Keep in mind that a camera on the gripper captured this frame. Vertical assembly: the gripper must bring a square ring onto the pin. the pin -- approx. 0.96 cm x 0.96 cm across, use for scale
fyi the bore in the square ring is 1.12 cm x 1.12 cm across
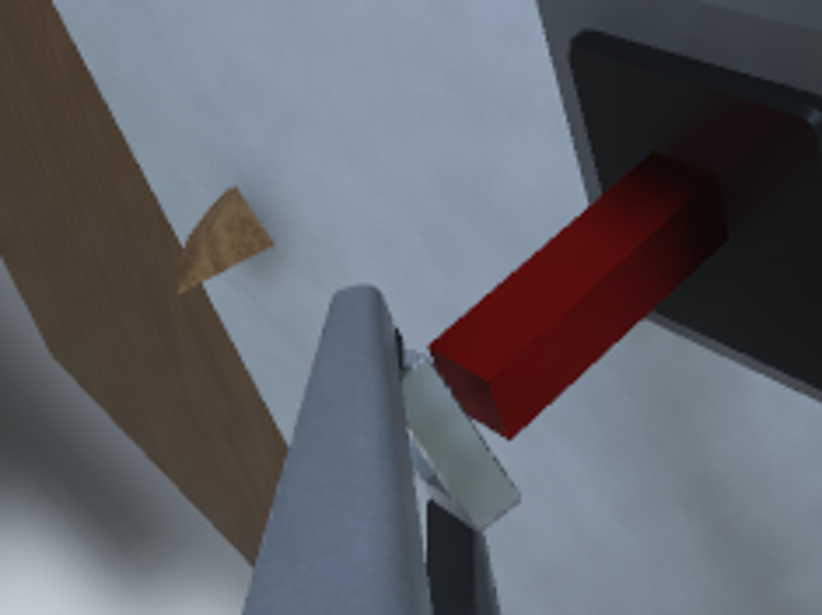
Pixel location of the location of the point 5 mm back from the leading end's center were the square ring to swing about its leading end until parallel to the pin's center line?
(417, 447)
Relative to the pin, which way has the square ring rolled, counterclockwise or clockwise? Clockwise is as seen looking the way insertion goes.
Counterclockwise
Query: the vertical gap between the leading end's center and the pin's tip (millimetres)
3.3
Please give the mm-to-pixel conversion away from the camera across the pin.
3.2
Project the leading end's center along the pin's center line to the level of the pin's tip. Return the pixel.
(473, 397)
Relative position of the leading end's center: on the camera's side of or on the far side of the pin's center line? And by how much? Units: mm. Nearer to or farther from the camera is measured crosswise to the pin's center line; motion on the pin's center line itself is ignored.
0.3 mm to the camera's side
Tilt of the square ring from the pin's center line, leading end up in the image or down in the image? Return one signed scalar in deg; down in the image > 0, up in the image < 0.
5
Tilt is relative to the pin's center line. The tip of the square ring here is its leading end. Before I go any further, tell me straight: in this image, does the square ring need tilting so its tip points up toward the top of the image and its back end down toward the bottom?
Yes
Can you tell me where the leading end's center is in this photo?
(451, 417)
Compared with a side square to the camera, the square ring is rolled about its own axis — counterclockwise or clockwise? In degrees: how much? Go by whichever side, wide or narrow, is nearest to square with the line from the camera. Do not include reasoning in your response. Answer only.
15° clockwise
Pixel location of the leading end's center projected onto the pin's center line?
(446, 413)
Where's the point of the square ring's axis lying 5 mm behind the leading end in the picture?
(413, 445)
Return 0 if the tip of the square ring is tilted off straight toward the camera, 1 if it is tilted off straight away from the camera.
0
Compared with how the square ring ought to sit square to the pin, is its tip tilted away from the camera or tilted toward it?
Toward it
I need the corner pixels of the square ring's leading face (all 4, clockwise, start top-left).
(383, 341), (426, 352), (526, 501), (472, 472)
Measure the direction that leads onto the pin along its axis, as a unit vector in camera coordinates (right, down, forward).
[0.72, -0.62, 0.32]
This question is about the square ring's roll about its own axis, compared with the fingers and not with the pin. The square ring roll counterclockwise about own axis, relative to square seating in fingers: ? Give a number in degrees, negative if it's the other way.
31
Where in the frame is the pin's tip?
(468, 393)
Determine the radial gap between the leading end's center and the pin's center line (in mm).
0.7
